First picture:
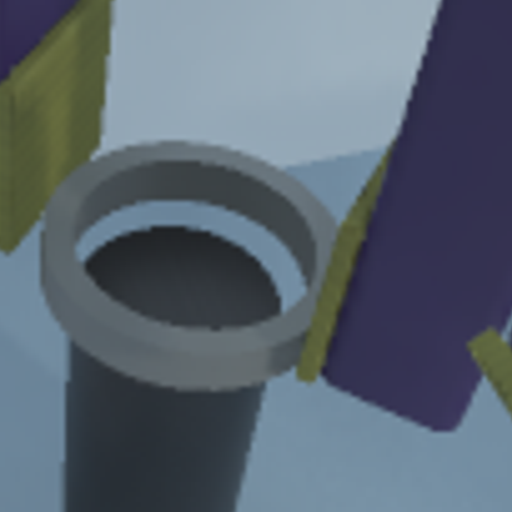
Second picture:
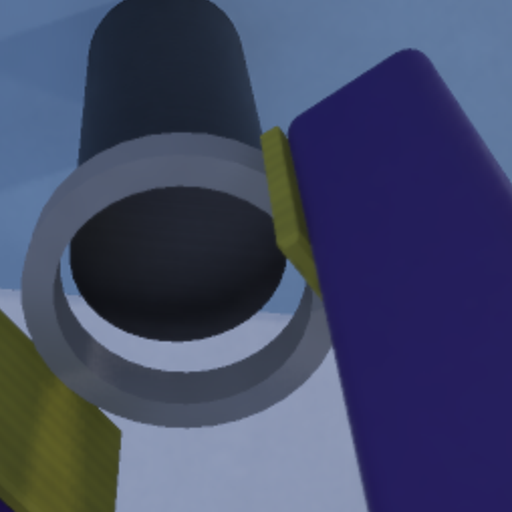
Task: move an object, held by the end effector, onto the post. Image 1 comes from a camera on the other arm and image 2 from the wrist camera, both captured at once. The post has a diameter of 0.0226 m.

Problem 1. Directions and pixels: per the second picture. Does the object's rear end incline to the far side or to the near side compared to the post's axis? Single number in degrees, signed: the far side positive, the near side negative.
-4.8

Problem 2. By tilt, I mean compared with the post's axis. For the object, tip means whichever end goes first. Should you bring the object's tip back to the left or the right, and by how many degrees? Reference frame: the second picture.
The left, 2.9°

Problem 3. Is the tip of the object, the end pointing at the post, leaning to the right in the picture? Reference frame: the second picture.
Yes

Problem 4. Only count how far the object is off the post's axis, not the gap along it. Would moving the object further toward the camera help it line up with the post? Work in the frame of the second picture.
No

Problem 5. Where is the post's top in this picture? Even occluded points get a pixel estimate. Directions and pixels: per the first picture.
[175, 305]

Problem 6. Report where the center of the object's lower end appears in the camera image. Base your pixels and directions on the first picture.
[188, 280]

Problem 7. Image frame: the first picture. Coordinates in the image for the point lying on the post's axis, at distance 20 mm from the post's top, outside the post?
[195, 160]

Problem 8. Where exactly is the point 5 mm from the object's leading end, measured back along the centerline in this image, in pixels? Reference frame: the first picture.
[195, 243]

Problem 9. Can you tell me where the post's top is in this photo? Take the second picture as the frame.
[178, 257]

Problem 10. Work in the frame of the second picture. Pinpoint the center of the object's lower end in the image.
[183, 272]

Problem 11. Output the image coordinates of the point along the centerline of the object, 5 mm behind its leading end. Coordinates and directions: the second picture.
[182, 299]

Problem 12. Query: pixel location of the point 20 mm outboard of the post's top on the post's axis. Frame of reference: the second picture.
[187, 391]

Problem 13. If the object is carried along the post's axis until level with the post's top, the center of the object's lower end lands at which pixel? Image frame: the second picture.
[181, 250]

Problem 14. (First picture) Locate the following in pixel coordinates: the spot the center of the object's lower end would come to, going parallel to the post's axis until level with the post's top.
[184, 304]
